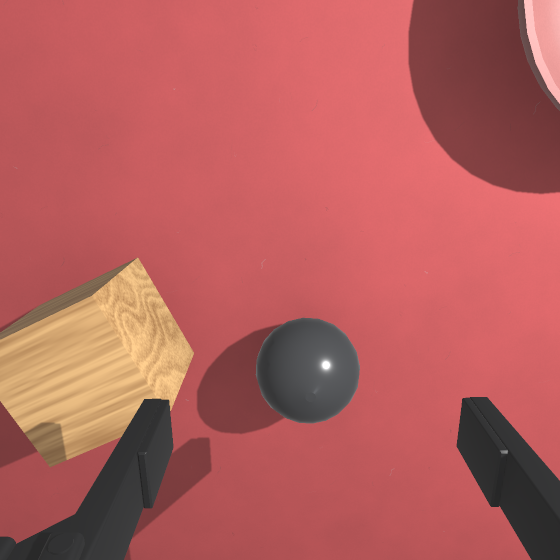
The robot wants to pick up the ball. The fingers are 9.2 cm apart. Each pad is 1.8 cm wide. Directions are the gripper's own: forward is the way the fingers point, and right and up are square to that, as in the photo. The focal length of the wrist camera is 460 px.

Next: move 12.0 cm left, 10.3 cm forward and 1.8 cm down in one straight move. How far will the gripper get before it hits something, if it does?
About 7.5 cm

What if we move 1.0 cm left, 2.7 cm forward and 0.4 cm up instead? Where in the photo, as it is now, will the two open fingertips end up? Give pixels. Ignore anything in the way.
(162, 371) and (407, 370)

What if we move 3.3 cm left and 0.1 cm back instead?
(66, 426) and (355, 425)

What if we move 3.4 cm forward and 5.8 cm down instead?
(200, 493) and (415, 492)

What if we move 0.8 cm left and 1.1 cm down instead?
(149, 451) and (430, 450)
